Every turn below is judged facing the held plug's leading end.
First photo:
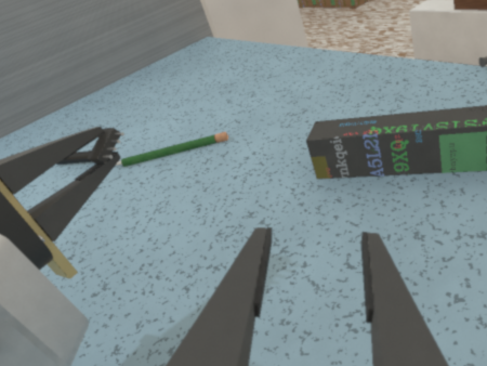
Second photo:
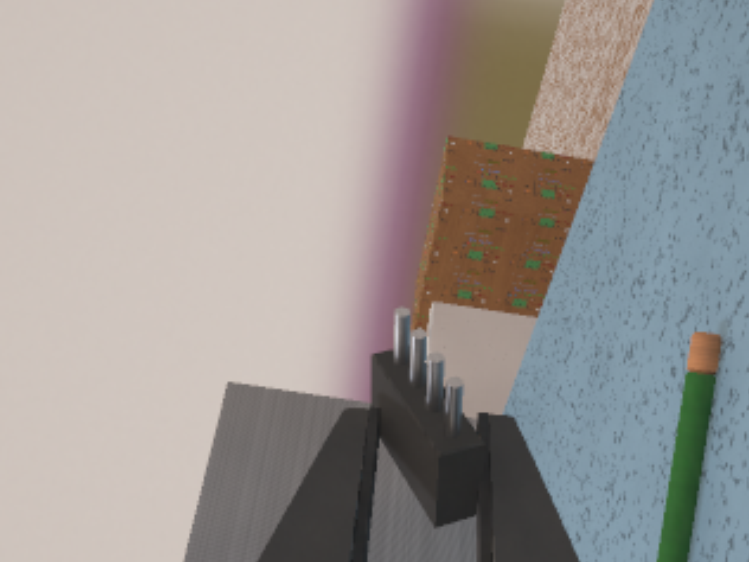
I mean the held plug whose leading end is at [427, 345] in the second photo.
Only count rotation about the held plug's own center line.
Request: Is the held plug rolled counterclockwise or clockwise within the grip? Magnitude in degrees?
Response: 26 degrees counterclockwise

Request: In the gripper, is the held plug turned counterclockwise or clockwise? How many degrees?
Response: 26 degrees counterclockwise
